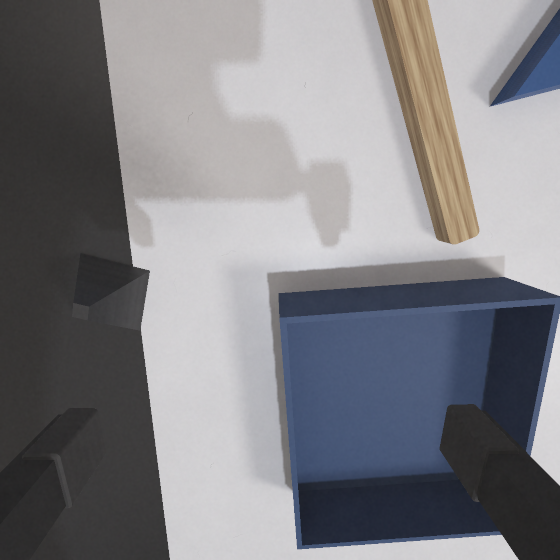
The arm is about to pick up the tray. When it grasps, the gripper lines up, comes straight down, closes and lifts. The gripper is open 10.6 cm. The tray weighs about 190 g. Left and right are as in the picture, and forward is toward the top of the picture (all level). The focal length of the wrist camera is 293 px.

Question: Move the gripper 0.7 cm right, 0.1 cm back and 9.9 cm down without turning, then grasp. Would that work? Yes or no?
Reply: No

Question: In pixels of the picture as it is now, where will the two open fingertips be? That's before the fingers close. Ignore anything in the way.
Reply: [202, 312] and [368, 312]

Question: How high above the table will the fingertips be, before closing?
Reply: 2.8 cm

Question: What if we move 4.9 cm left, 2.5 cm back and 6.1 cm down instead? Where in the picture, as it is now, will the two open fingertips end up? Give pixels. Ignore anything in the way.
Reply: [83, 381] and [283, 380]

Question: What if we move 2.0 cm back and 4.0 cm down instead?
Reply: [158, 400] and [388, 398]

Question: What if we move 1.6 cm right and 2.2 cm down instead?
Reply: [178, 386] and [452, 384]
